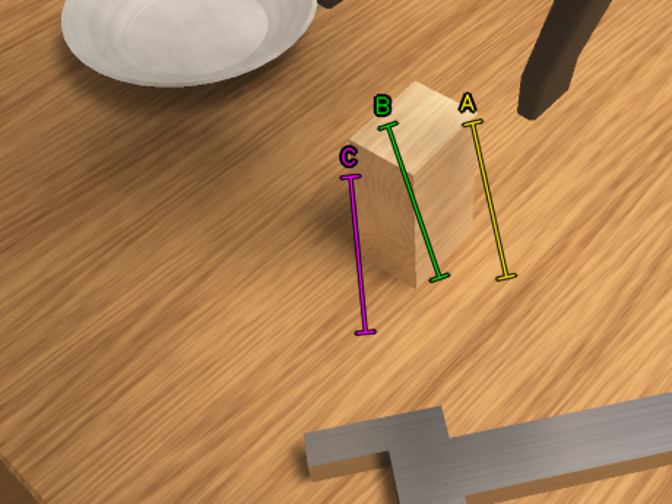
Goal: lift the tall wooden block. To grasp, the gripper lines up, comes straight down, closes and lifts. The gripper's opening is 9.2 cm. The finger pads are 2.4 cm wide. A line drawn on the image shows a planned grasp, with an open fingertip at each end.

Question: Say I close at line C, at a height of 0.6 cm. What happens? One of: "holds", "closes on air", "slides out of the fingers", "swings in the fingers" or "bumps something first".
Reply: slides out of the fingers
